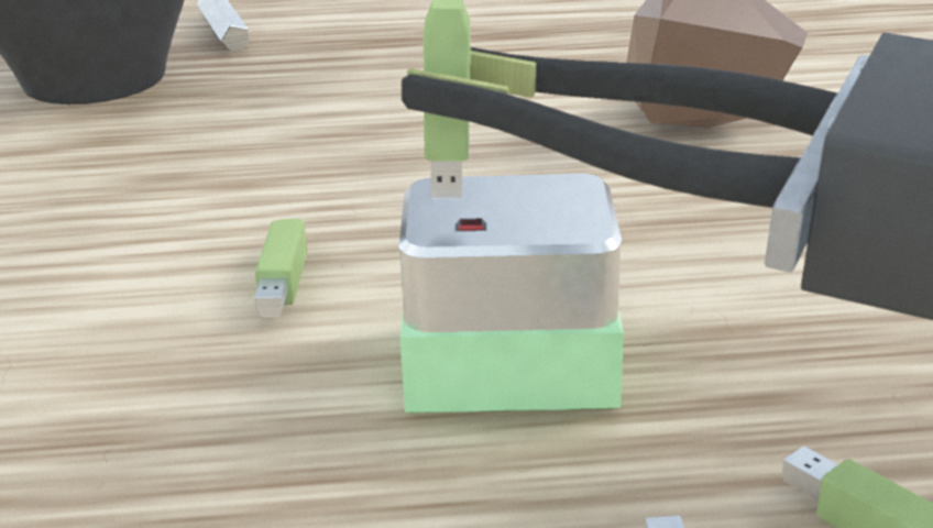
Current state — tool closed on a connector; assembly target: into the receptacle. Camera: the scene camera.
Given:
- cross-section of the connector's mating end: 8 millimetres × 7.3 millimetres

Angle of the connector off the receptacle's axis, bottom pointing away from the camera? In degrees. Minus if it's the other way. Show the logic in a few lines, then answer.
Bottom at (446, 192)
50 mm back along its center line: (447, 9)
If it were straight, that would be at (439, 7)
The difference has a component of 1.8 px towards the camera
At about 1.28 px/mm, that's 1.8 / 1.28 = 1.4 mm
Its upper end leans asin(1.4 / 50) = 2° that way, so its bottom points away from the camera
Answer: 2

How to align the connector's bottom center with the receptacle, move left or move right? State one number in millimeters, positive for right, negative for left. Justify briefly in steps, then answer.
Bottom at (446, 192), receptacle at (471, 224)
Gap along the axis ≈ 8.3 mm
Pushed straight in, it lands at (447, 220)
Its miss has a component of 23.1 px left
Scale that way ≈ 3.78 px/mm
Offset = 23.1 / 3.78 = 6.1 mm
Answer: 6.1

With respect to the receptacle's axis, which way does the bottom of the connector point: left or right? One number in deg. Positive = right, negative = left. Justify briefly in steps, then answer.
Bottom at (446, 192)
50 mm back along its center line: (447, 9)
If it were straight, that would be at (439, 7)
The difference has a component of 7.8 px right
At about 4.11 px/mm, that's 7.8 / 4.11 = 1.9 mm
Its upper end leans asin(1.9 / 50) = 2° that way, so its bottom points left
Answer: -2

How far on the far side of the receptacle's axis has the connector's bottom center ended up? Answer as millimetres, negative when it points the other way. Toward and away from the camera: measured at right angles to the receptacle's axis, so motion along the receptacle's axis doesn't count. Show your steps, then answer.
Bottom at (446, 192), receptacle at (471, 224)
Gap along the axis ≈ 8.3 mm
Pushed straight in, it lands at (447, 220)
Its miss has a component of 4.7 px away from the camera
Scale that way ≈ 1.72 px/mm
Offset = 4.7 / 1.72 = 2.7 mm
Answer: 2.7
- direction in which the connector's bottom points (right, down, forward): [-0.01, 0.86, 0.51]
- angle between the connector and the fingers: 90°
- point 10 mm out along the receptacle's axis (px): (470, 190)
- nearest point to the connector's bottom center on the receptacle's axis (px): (470, 196)
